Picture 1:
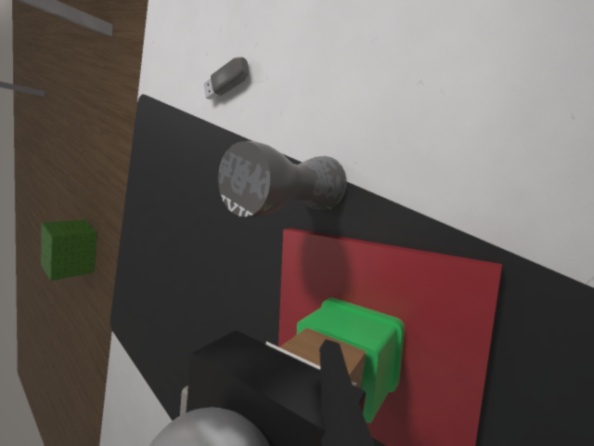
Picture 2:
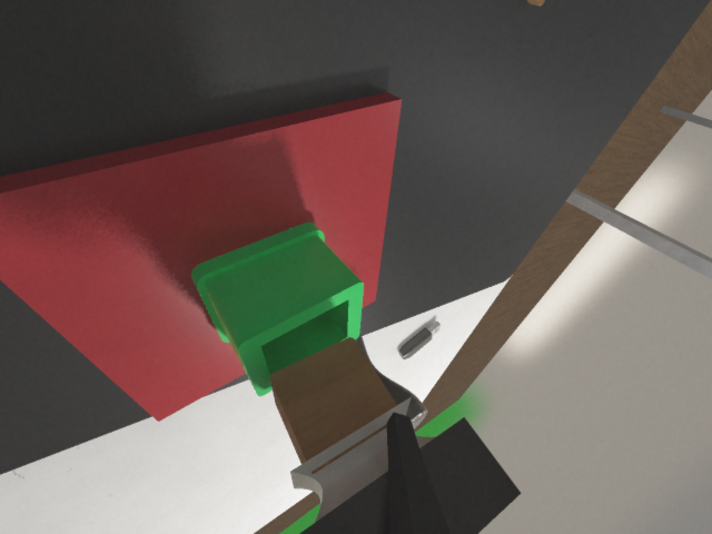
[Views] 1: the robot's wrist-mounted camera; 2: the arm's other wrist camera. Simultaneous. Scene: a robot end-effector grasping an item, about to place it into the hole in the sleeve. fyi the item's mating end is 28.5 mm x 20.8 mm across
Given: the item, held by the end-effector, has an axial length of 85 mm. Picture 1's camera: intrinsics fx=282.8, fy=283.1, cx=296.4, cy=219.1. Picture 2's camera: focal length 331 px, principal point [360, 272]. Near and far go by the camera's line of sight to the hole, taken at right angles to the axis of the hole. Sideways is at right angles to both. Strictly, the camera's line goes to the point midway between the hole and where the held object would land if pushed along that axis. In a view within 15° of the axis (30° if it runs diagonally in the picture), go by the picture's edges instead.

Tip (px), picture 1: [332, 359]
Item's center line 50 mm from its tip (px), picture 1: [263, 436]
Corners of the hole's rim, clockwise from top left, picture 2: [260, 346], [348, 299], [347, 337], [272, 381]
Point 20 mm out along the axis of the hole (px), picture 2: [344, 389]

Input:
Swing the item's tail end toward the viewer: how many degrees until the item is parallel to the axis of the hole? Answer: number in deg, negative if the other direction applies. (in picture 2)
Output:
2

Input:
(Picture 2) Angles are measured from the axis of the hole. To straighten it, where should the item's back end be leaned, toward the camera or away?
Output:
It should be leaned toward the camera.
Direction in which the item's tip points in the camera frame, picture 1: [0.52, -0.03, 0.86]
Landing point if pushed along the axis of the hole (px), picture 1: [337, 354]

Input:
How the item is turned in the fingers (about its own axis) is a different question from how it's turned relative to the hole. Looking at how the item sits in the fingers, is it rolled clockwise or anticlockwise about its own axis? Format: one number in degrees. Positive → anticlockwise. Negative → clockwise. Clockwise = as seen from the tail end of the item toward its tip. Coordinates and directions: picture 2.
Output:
25
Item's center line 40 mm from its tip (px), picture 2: [377, 491]

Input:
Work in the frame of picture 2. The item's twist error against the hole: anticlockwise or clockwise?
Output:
The twist error is clockwise.

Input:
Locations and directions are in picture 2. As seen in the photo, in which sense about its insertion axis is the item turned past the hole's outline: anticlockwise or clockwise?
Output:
clockwise
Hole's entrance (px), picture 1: [331, 368]
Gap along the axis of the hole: 4.9 mm
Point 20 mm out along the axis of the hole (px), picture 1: [308, 393]

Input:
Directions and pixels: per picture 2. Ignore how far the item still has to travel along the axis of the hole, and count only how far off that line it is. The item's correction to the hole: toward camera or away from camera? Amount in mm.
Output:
Toward camera, 7.3 mm.

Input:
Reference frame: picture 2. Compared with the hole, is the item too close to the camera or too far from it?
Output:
Too far

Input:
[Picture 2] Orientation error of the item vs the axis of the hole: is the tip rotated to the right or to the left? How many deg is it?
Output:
Right, 5 deg
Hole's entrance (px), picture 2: [310, 341]
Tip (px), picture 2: [312, 368]
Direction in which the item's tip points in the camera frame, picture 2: [-0.52, -0.68, 0.52]
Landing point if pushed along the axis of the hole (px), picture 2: [304, 357]

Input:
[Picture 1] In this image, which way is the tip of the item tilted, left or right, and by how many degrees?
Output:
Left, 2 degrees

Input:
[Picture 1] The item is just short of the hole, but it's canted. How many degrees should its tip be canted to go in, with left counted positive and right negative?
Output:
-2°
